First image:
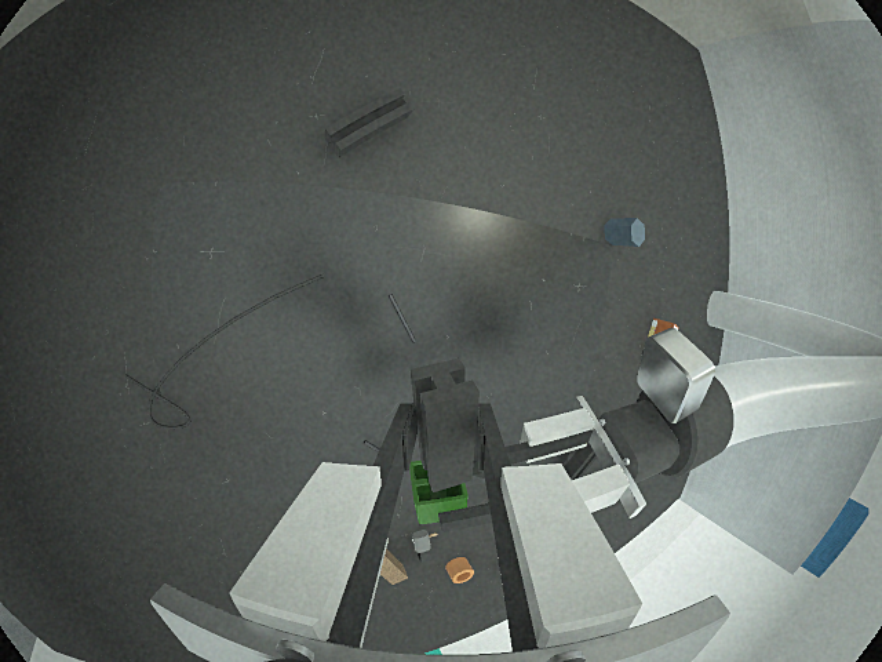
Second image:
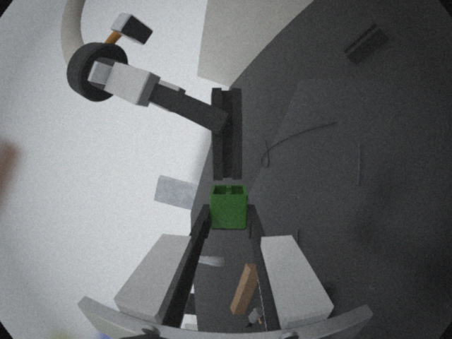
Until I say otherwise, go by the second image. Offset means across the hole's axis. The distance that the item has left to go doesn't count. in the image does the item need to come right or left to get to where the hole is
right
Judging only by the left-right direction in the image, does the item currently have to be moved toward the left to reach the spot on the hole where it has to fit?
No
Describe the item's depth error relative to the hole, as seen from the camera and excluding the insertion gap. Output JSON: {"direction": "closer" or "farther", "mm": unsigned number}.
{"direction": "closer", "mm": 4.5}
